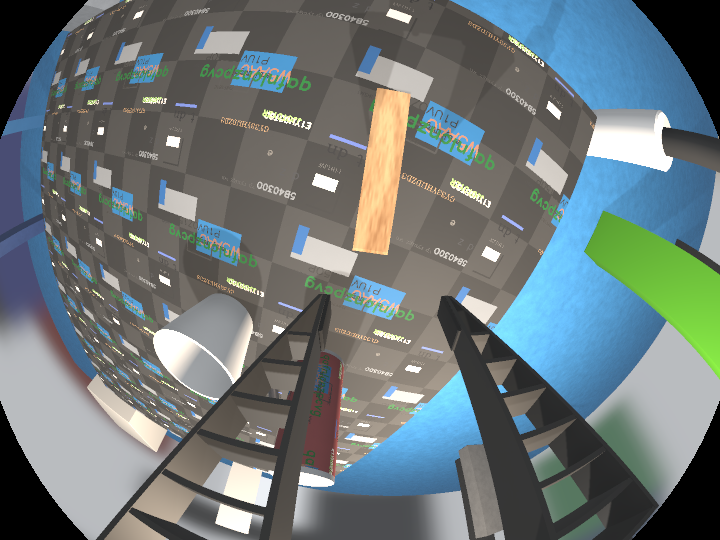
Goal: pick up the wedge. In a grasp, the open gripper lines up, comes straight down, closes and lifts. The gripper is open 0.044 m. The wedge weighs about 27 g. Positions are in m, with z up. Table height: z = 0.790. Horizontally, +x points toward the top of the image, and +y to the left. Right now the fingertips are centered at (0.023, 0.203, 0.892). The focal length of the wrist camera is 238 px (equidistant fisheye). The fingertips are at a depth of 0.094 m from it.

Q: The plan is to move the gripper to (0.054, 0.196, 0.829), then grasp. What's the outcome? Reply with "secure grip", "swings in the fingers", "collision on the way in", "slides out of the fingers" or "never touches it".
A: never touches it

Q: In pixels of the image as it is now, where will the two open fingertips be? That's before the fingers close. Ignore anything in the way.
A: (354, 198) and (427, 201)

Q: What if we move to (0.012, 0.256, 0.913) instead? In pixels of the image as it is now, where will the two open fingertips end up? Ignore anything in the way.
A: (204, 347) and (302, 361)

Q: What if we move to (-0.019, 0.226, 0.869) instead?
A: (301, 339) and (375, 342)
